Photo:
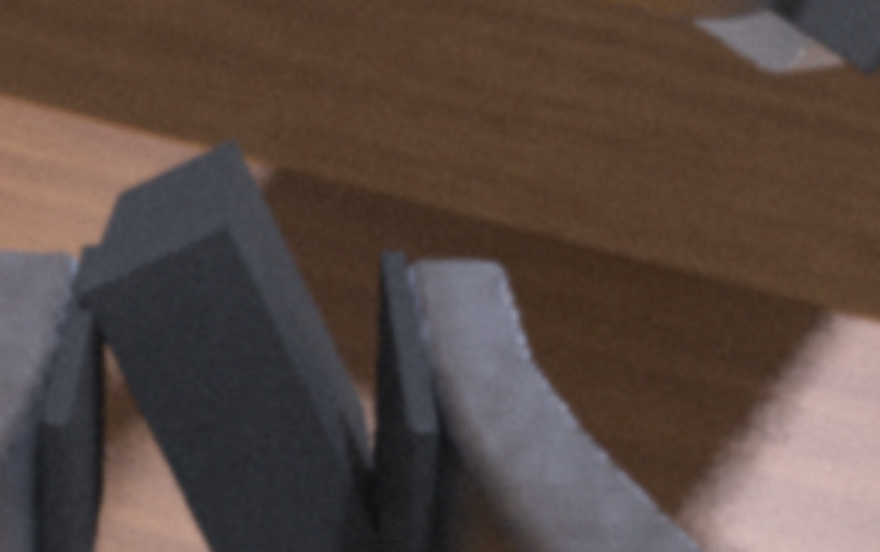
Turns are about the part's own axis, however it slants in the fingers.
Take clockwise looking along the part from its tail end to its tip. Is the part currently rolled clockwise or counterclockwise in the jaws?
counterclockwise
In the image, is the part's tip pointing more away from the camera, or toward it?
away
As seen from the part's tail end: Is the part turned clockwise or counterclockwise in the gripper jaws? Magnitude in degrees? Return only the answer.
26.8° counterclockwise
